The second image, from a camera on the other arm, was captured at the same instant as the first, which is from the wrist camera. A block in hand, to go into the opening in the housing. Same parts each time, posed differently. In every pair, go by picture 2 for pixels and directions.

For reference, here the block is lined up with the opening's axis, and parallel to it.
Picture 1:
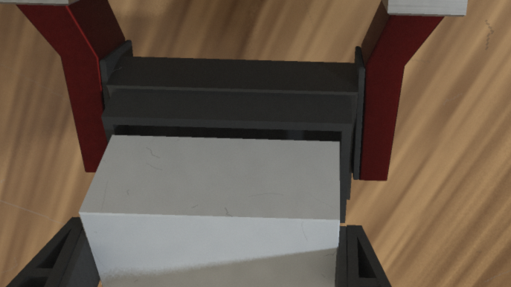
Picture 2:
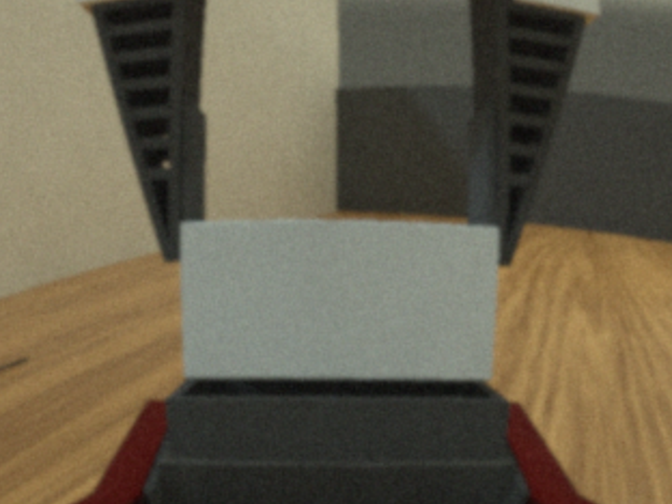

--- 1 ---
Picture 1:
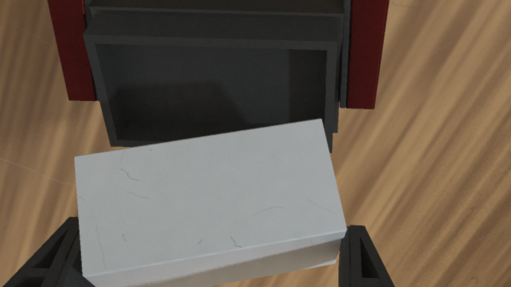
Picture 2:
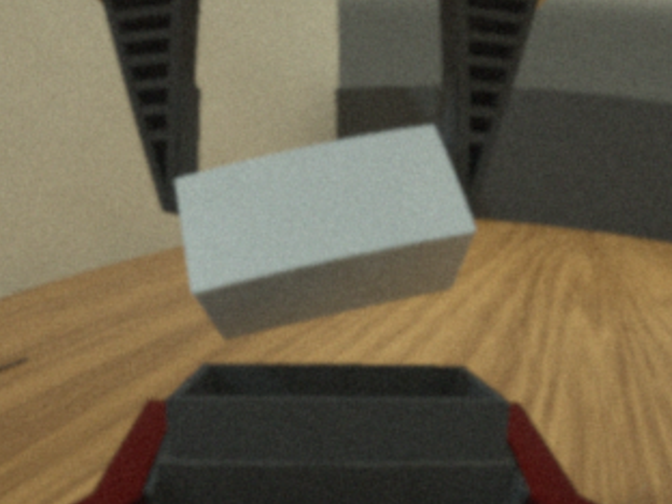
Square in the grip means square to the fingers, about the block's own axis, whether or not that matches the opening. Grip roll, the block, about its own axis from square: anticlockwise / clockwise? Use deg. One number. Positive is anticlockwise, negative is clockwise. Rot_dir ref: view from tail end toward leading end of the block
-3
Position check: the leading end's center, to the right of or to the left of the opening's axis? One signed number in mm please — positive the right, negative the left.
0.1
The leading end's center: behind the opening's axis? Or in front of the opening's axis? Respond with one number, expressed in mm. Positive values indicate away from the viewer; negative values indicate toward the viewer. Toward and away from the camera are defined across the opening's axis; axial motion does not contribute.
6.2
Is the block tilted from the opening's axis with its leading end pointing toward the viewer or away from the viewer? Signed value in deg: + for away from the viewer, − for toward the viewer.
-27
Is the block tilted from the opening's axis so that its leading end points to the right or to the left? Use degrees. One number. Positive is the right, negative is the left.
14

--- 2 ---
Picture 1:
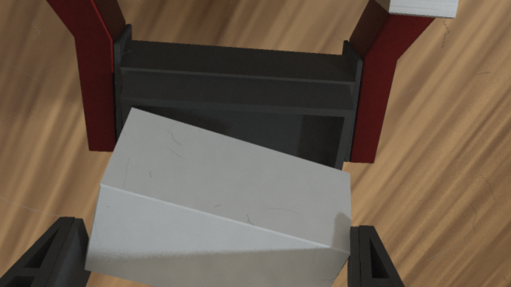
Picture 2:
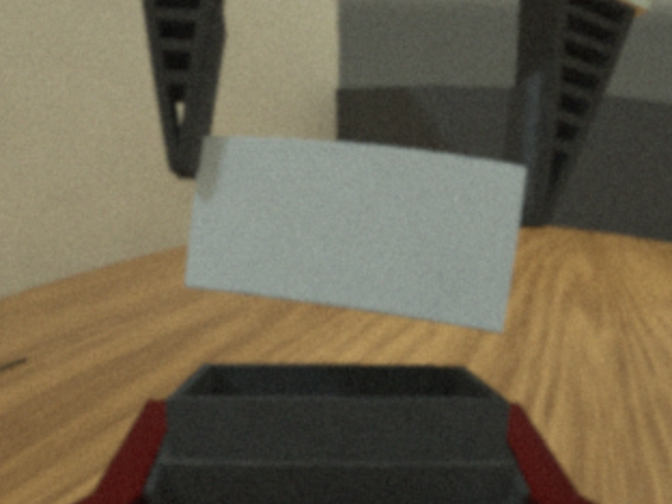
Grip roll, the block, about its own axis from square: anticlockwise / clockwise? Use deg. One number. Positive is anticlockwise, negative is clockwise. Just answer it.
-19
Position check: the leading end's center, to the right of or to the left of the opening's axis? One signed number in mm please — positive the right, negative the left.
2.1
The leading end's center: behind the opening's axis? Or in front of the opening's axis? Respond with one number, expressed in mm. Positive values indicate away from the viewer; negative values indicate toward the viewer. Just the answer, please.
-3.4
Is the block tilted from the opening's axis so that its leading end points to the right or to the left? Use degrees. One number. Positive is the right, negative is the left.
-7

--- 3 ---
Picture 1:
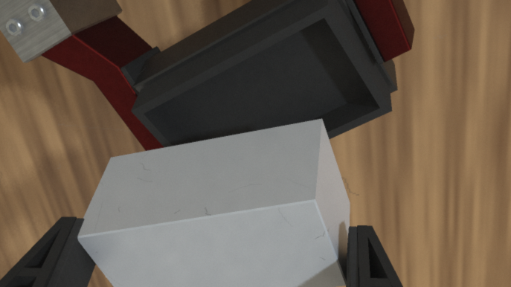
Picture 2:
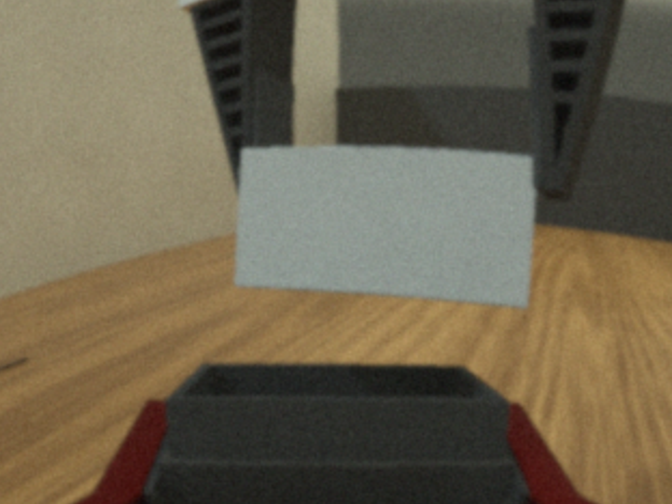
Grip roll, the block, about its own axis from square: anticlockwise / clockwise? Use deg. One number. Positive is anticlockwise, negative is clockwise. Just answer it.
16
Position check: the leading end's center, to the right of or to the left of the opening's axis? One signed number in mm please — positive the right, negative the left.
8.9
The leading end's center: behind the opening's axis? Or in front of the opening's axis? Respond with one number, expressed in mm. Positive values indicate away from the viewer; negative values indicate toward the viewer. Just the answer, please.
5.7
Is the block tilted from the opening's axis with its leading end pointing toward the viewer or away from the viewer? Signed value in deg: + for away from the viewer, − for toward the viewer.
-2
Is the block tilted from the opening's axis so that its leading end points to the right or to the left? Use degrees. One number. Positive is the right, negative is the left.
-2
